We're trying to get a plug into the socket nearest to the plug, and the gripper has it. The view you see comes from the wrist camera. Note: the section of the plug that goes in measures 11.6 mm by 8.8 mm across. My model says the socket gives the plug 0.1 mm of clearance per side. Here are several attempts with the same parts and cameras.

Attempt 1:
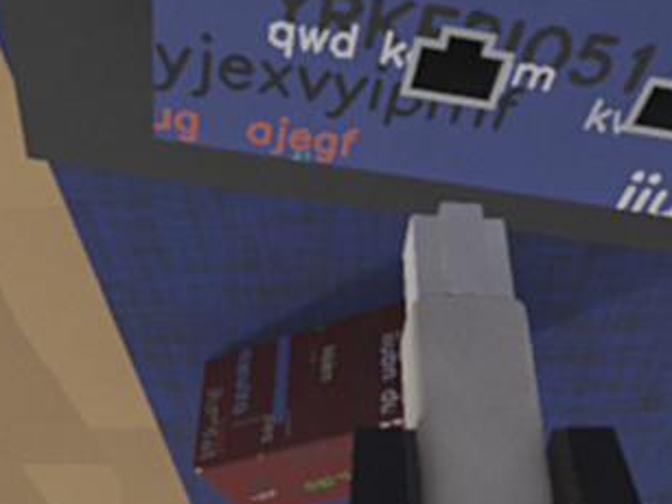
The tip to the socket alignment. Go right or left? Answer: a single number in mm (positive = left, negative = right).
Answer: -1.6

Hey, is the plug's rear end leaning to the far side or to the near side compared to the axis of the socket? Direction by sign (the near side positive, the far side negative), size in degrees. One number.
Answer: 1

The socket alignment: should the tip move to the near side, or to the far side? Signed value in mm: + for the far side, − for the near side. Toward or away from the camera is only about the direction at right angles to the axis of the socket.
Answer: -2.6

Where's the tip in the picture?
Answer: [452, 235]

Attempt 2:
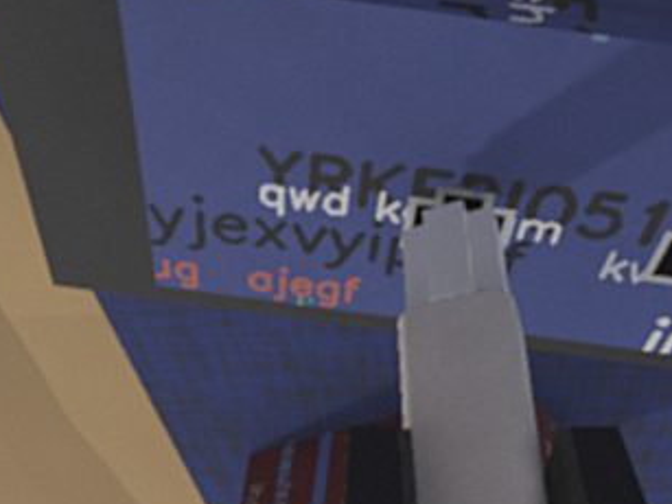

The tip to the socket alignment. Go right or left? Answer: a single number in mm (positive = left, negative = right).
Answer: -0.5

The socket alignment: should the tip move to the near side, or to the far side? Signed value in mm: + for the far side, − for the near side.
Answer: 3.0

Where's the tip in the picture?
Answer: [452, 235]

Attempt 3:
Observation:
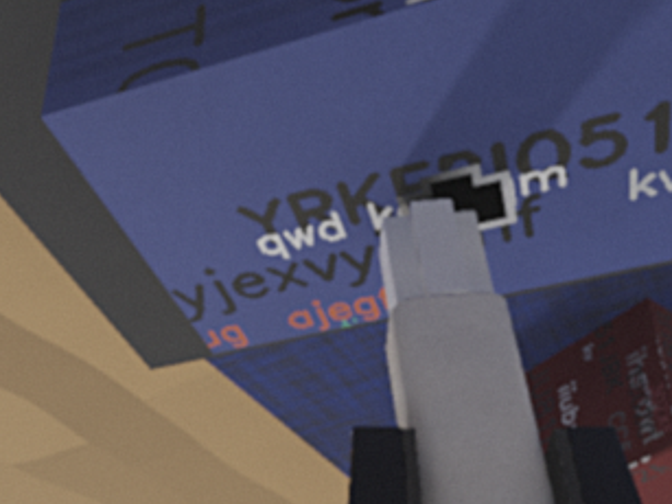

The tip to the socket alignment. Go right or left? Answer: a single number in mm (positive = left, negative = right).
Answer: -4.3

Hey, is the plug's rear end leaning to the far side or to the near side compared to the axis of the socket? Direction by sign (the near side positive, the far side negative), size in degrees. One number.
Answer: 2

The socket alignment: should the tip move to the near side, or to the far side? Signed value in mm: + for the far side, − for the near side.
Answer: -0.5

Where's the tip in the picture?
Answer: [425, 232]

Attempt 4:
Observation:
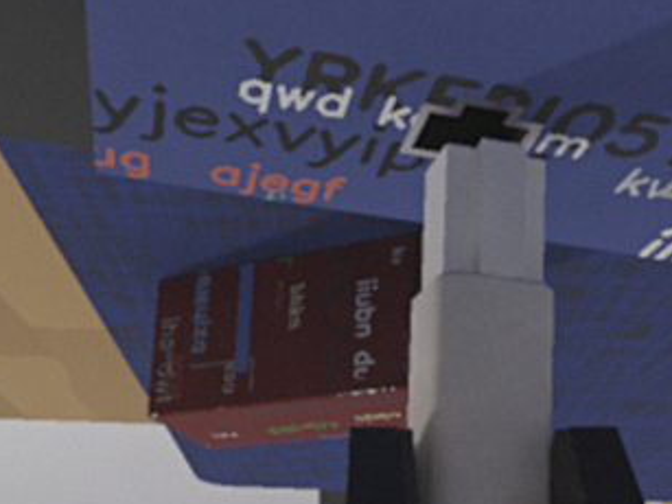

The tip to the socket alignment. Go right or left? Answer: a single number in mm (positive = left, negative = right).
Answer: 1.7

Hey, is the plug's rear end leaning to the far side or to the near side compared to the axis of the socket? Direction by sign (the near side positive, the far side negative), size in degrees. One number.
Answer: -6

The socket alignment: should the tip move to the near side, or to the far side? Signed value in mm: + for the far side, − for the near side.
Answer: -0.3

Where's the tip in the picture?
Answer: [484, 164]

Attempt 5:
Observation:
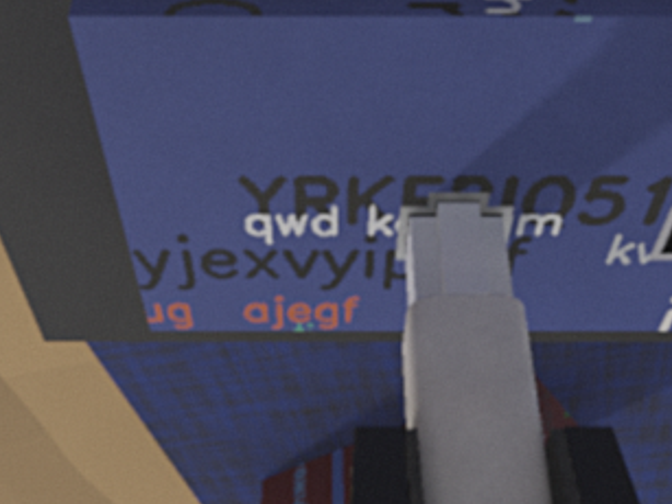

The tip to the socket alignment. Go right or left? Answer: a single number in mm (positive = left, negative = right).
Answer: 0.0

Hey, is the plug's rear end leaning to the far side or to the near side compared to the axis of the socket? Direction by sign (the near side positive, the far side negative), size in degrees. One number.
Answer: 0

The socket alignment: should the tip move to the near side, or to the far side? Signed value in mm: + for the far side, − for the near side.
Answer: 0.0

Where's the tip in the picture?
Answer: [452, 235]

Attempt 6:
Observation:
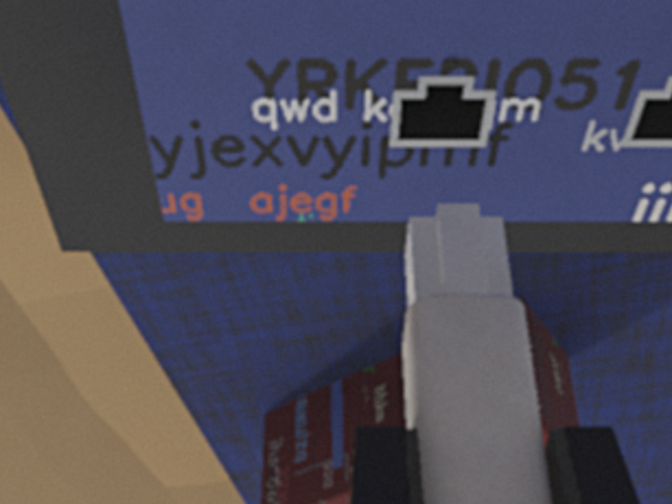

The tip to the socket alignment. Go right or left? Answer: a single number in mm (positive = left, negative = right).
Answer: 0.0

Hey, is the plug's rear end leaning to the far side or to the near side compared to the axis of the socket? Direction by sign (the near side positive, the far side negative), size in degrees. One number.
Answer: 0

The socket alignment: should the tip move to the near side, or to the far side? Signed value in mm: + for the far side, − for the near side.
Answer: 0.0

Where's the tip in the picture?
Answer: [452, 235]

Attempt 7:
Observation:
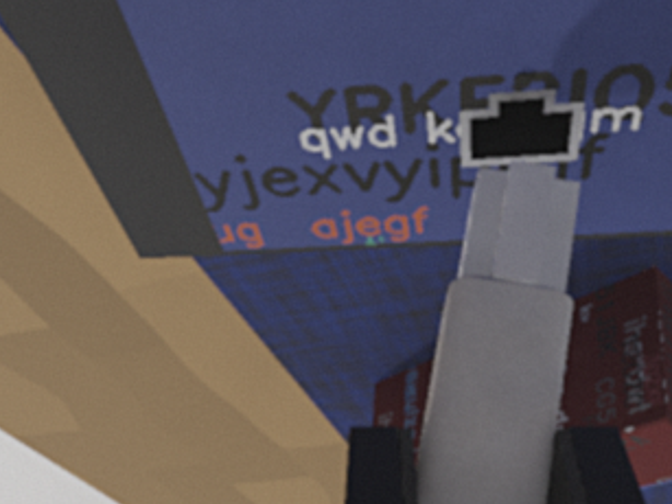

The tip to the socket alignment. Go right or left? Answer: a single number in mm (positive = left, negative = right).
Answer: 0.4

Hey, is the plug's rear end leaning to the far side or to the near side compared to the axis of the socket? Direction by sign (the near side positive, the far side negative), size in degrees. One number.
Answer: -6

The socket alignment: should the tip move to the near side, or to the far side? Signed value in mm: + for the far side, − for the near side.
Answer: -1.6

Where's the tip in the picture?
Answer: [524, 190]

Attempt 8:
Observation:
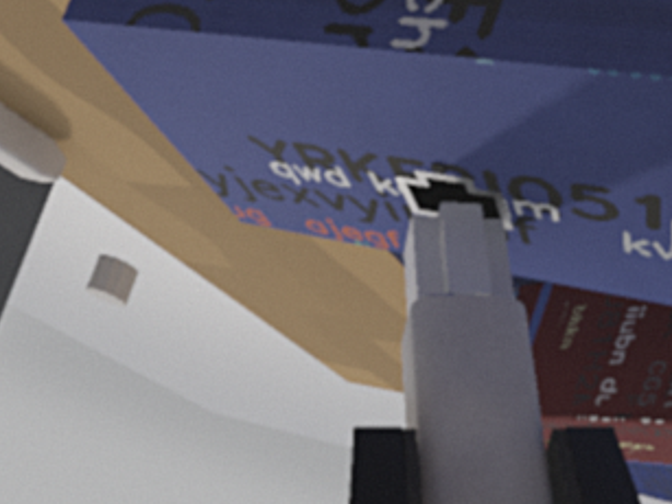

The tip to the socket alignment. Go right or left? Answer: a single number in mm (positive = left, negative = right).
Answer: 1.1

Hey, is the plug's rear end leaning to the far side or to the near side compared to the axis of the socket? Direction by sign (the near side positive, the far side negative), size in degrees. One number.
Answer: 26

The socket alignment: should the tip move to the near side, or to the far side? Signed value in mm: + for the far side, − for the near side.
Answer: -2.2

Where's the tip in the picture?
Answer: [452, 235]
